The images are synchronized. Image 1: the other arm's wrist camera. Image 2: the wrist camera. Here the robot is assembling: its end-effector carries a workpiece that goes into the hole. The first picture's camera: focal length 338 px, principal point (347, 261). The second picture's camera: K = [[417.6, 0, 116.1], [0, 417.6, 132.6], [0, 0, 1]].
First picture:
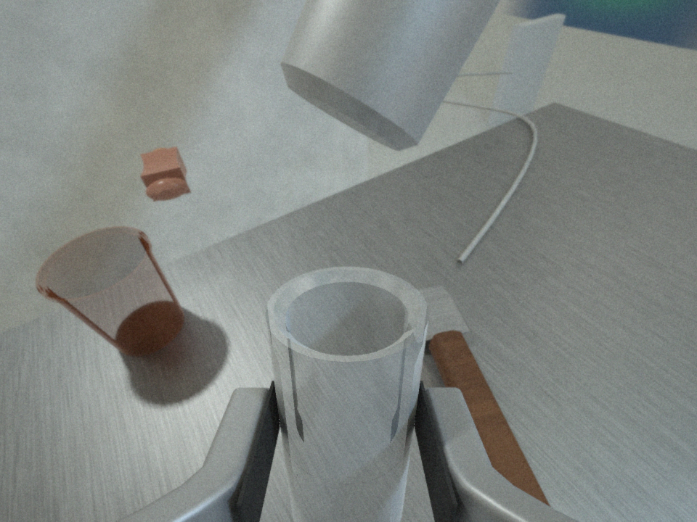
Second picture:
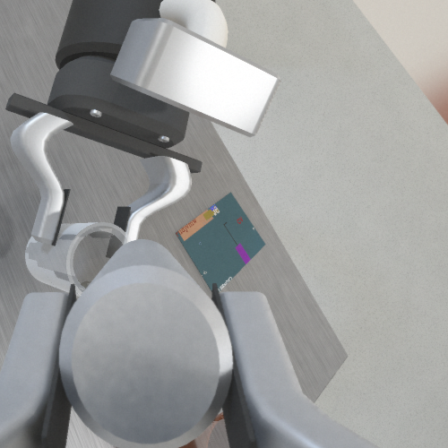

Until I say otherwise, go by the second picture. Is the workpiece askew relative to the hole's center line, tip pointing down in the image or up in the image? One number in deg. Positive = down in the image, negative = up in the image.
-6
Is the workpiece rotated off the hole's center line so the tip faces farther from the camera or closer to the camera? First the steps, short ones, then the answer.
Tip at (142, 275)
50 mm back along its center line: (143, 307)
If it were straight, that would be at (256, 297)
The difference has a component of 92.6 px closer to the camera
At about 3.87 px/mm, that's 92.6 / 3.87 = 23.9 mm
Its back end leans asin(23.9 / 50) = 29° that way, so its tip points farther from the camera
Final answer: farther
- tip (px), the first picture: (344, 120)
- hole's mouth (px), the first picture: (347, 304)
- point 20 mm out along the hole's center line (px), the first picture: (347, 200)
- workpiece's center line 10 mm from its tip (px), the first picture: (378, 53)
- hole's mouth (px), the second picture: (102, 261)
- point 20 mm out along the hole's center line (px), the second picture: (126, 265)
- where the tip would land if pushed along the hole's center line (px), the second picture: (102, 267)
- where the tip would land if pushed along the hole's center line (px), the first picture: (345, 297)
